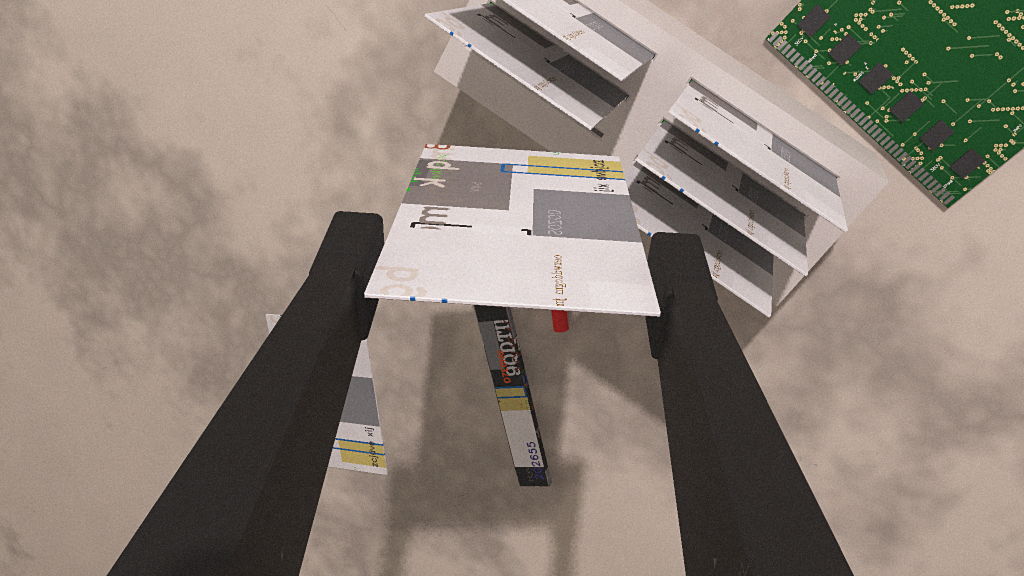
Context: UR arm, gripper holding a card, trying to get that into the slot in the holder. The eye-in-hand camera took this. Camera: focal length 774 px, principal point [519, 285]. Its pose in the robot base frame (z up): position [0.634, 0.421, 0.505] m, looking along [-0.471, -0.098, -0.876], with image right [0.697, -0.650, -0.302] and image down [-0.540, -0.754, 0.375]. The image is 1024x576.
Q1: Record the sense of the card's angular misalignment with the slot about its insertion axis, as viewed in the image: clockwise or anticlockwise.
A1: anticlockwise

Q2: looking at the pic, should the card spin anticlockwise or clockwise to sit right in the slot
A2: clockwise

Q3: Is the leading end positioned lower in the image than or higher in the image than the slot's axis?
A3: Lower

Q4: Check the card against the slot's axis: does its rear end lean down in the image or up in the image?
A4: Down

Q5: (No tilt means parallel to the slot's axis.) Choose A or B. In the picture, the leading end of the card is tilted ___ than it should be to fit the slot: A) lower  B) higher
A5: B

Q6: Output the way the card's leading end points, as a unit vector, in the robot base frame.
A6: [-0.14, 0.26, -0.96]

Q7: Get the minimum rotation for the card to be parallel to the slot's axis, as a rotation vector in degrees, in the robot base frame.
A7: [-15, -8, 0]

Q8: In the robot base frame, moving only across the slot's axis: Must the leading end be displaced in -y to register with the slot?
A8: No

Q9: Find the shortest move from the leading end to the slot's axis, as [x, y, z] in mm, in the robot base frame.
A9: [-1.7, 13.9, 0.0]

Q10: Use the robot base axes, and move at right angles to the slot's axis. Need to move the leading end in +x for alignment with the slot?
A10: No

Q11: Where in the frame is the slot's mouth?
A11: [534, 90]

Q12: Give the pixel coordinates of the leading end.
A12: [522, 151]

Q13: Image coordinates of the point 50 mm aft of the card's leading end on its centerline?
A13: [517, 224]

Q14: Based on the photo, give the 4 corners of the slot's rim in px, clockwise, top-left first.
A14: [470, 43], [601, 133], [599, 137], [468, 47]

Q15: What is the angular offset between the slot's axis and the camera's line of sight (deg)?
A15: 18.7°

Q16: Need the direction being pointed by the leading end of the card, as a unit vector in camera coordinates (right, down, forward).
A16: [0.02, -0.48, 0.88]

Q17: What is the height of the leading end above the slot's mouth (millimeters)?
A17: 48.2 mm

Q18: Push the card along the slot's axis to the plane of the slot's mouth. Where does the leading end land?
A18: [565, 119]

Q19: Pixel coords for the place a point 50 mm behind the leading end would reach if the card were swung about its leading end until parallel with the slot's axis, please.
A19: [455, 201]

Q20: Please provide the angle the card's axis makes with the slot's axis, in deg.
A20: 17.0°
